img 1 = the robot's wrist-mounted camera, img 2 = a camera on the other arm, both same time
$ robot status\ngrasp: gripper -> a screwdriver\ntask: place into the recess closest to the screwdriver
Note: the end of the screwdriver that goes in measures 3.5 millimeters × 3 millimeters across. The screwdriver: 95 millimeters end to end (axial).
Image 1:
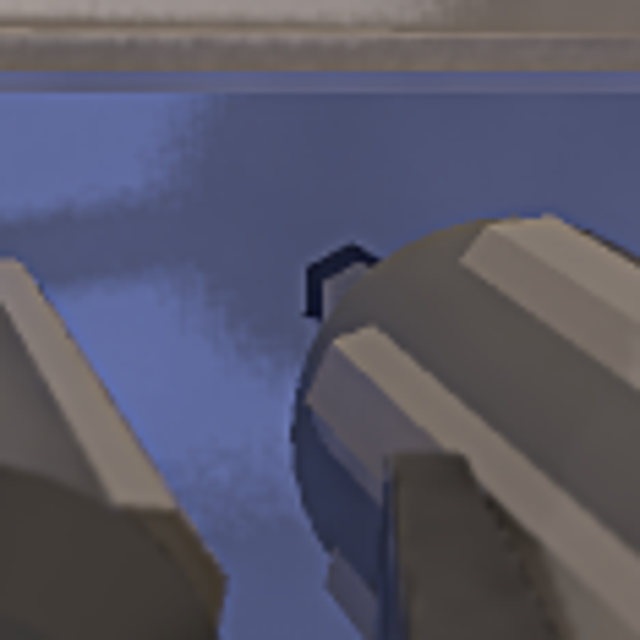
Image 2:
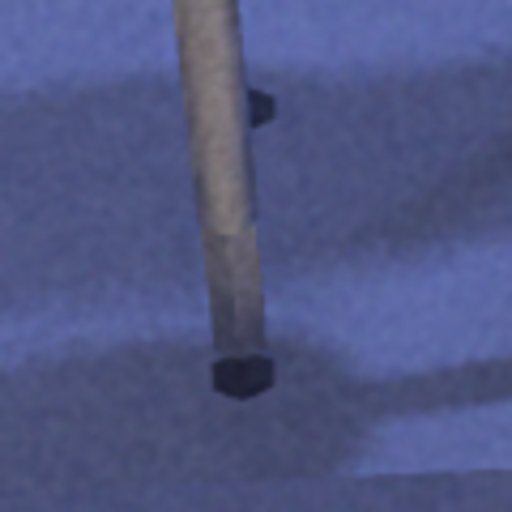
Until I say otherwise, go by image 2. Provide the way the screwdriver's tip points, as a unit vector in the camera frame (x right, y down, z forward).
[0.10, 0.61, 0.78]
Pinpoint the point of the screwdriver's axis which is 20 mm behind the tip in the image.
(213, 75)
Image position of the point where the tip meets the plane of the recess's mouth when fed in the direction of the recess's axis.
(243, 374)
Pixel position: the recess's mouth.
(242, 374)
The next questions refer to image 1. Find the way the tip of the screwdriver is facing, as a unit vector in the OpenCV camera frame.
[0.00, -0.17, 0.99]
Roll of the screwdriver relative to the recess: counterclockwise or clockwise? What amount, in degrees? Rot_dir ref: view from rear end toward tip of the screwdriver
0.0°
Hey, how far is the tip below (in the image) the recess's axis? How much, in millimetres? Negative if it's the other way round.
0.1
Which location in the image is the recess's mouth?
(349, 293)
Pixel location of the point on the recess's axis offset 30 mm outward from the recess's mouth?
(470, 400)
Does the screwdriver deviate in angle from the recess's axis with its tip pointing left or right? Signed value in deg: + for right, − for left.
-0.3
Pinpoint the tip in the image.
(357, 302)
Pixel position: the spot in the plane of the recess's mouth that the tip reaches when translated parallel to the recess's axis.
(347, 294)
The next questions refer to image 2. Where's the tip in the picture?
(240, 340)
